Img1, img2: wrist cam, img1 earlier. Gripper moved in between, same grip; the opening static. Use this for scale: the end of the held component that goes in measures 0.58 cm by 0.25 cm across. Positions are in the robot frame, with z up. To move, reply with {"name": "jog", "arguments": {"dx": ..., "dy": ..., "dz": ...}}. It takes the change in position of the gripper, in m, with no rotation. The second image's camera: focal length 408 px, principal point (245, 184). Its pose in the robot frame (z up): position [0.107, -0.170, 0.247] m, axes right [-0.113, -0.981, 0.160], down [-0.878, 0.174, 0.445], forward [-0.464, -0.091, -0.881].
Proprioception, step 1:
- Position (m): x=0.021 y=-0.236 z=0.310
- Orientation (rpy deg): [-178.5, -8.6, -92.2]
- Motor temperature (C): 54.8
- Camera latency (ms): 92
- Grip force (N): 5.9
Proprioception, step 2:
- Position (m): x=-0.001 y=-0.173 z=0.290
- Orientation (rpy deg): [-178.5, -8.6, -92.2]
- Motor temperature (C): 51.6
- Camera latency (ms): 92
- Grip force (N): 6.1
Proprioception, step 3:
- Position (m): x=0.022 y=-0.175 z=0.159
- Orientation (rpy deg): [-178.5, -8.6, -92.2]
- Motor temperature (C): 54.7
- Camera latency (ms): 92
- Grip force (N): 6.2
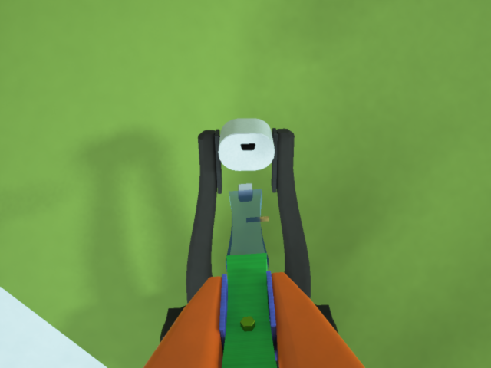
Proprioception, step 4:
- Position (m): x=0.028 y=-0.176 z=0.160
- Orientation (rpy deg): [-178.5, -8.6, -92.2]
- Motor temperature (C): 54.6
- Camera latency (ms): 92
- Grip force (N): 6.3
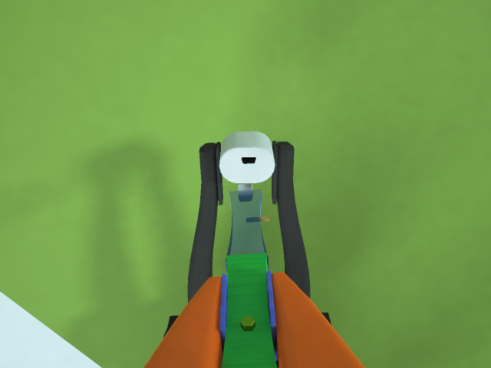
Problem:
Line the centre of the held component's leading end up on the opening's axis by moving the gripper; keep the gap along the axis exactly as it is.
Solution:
{"name": "jog", "arguments": {"dx": 0.005, "dy": -0.002, "dz": 0.000}}
